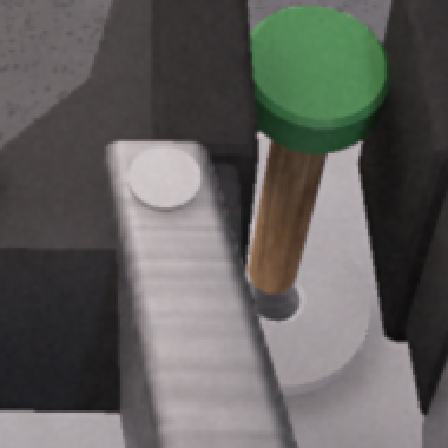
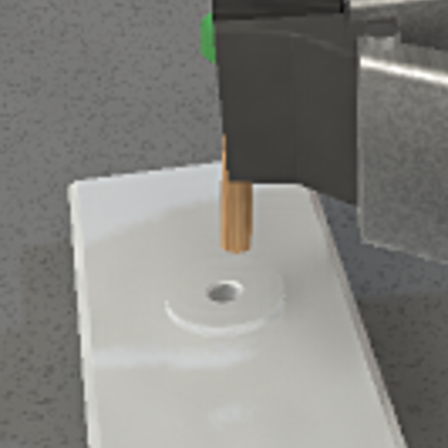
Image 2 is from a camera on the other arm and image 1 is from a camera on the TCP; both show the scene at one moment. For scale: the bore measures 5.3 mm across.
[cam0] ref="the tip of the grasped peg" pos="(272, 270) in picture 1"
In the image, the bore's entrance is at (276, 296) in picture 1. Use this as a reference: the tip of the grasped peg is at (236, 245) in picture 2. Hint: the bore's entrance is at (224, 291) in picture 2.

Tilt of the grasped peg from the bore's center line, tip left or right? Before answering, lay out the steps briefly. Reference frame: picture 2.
Tip at (236, 245)
10 mm back along its center line: (237, 190)
If it were straight, that would be at (230, 191)
The difference has a component of 7.0 px right
At about 6.39 px/mm, that's 7.0 / 6.39 = 1.1 mm
Its top leans asin(1.1 / 10) = 6° that way, so its tip points left
So: left

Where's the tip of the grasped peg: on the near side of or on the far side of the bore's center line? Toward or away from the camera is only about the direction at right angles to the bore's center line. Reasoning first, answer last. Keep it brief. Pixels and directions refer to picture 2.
Picture 2: tip at (236, 245), bore at (224, 291)
Picture 1: tip at (272, 270), bore at (276, 296)
Let g be the gap along the axis, d the offset away from picture 2's camera, and s the offset to the right in picture 2
s ≈ 2.7 mm
In picture 2 it looks 7.2 mm out along the axis: 0.82 g + 0.57 d = 7.2
In picture 1 it looks -0.7 mm across the axis (right is positive): 0.97 d + 0.23 s = -0.7
Solving: g = 9.7 mm, d = -1.4 mm
So: near side

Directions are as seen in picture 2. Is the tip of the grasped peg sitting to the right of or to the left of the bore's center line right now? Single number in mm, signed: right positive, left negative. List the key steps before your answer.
Tip at (236, 245), bore at (224, 291)
Gap along the axis ≈ 9.7 mm
Pushed straight in, it lands at (241, 294)
Its miss has a component of 15.9 px right
Scale that way ≈ 5.97 px/mm
Offset = 15.9 / 5.97 = 2.7 mm
So: 2.7
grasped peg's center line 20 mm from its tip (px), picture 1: (293, 170)
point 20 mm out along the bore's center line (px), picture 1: (289, 187)
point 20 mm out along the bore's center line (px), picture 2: (212, 186)
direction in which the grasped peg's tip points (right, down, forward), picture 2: [-0.06, 0.74, 0.67]
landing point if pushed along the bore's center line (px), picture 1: (267, 319)

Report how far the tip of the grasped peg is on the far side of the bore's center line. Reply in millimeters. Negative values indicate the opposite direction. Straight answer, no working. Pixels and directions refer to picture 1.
-2.9
